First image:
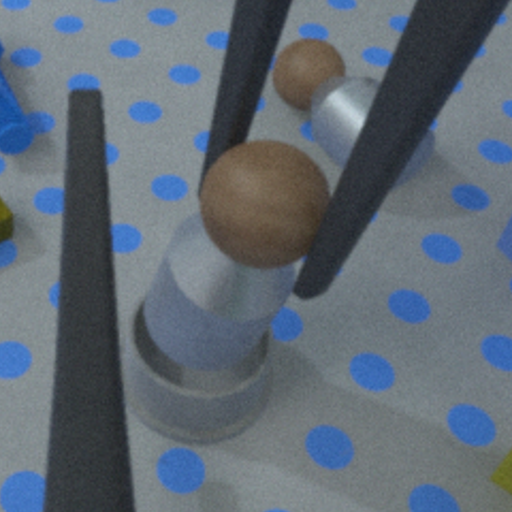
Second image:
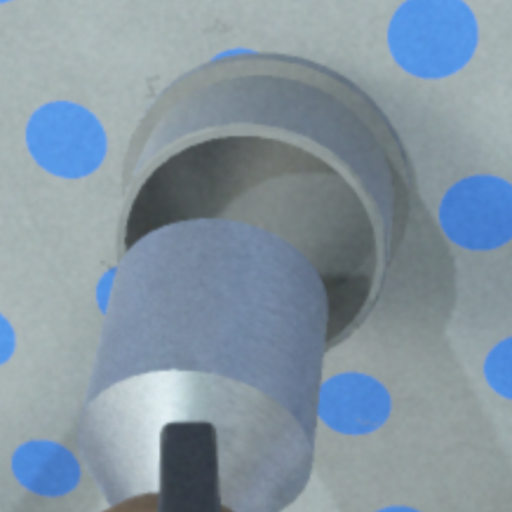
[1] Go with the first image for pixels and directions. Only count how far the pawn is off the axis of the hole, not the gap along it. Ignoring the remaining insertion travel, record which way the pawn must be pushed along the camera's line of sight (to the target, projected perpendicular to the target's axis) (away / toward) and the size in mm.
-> Away, 2.7 mm
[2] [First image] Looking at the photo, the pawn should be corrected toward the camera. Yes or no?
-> No
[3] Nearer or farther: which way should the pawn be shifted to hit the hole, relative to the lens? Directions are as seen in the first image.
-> Farther
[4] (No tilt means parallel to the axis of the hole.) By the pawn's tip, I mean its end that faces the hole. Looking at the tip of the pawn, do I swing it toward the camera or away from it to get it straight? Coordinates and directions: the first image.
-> Toward
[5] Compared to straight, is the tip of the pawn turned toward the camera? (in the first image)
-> No
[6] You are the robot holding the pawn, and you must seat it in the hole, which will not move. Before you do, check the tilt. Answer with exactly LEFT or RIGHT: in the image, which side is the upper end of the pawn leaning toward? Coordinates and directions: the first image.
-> RIGHT
